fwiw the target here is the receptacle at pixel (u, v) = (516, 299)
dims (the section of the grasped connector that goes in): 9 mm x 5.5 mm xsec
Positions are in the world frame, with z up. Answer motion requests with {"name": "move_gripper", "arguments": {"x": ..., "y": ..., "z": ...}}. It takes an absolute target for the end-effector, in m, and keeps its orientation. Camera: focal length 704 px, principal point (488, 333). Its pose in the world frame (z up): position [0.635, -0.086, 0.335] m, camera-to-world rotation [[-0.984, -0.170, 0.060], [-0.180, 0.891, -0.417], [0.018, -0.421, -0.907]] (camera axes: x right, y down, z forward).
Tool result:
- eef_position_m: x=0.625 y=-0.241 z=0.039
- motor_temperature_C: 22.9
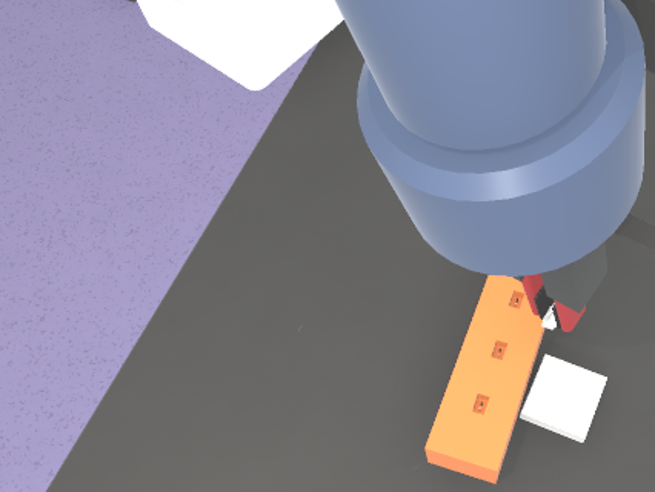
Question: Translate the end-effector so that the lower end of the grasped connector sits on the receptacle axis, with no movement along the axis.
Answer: {"name": "move_gripper", "arguments": {"x": 0.642, "y": -0.250, "z": 0.039}}

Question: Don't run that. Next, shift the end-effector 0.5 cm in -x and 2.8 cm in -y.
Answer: {"name": "move_gripper", "arguments": {"x": 0.620, "y": -0.269, "z": 0.039}}
